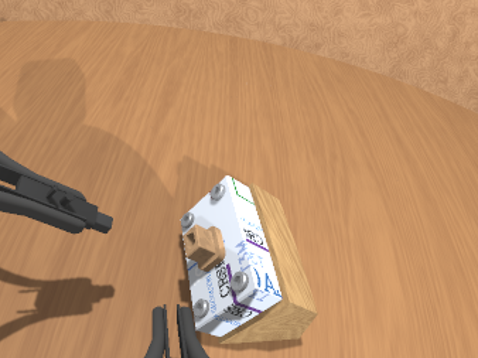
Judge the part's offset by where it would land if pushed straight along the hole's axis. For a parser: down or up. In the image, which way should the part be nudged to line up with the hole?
up

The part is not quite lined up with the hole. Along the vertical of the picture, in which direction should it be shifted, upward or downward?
Upward

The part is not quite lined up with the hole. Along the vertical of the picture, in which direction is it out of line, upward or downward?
Downward

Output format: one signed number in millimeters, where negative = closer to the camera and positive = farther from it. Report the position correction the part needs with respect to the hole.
-6.8
